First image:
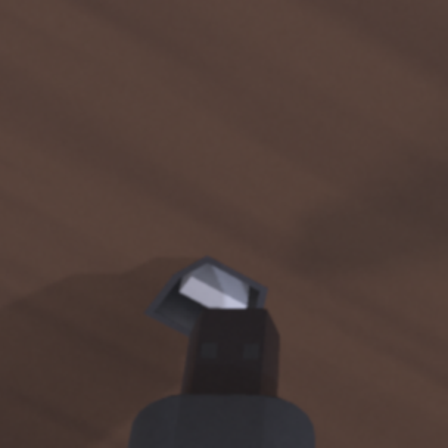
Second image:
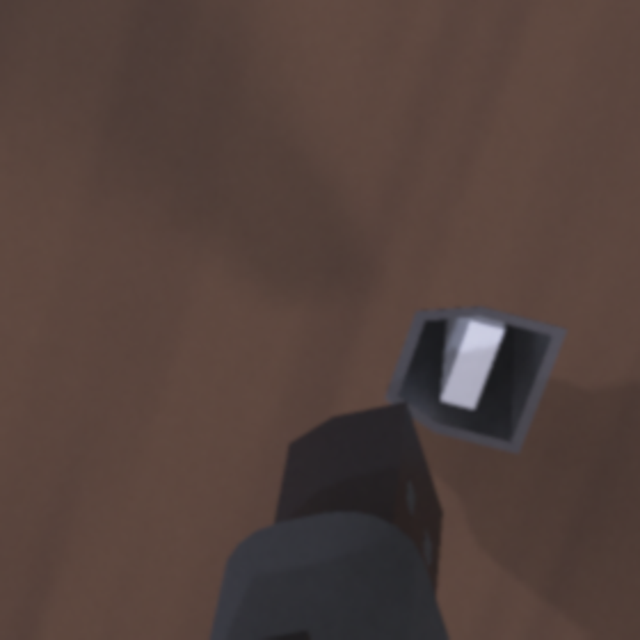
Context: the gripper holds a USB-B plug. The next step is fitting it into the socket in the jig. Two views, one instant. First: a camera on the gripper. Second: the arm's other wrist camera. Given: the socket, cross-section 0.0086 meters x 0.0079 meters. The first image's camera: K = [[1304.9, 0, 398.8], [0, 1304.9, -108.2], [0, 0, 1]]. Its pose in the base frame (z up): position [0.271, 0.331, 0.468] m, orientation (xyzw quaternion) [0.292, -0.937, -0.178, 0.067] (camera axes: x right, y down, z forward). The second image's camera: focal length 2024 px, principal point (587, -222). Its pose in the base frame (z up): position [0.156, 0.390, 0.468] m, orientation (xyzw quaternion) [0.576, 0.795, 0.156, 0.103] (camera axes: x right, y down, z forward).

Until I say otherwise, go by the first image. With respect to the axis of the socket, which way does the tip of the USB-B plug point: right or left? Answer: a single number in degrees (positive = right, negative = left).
-1
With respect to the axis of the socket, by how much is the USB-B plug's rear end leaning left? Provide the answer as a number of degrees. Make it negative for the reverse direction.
-1
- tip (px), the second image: (364, 466)
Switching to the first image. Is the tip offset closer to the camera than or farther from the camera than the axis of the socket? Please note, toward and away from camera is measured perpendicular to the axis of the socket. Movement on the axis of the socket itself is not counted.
closer
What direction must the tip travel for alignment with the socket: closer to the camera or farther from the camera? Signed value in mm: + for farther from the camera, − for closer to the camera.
5.5
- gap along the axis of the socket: 10.8 mm
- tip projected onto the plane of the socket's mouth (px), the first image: (245, 262)
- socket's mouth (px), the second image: (471, 373)
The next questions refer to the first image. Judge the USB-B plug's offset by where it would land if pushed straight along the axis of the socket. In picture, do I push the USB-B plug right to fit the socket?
No
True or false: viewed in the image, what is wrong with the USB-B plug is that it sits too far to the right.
True
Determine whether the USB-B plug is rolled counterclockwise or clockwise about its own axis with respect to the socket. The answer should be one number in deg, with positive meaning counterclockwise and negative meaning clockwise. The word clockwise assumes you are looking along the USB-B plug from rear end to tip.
32
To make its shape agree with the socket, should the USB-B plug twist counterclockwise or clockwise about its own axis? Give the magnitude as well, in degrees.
32° clockwise
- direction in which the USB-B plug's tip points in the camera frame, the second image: [-0.01, -0.35, 0.94]
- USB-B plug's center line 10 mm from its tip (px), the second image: (347, 593)
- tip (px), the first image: (235, 339)
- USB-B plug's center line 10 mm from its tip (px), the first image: (225, 423)
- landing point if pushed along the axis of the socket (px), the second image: (379, 349)
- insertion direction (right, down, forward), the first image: [-0.02, -0.37, 0.93]
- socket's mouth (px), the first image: (212, 304)
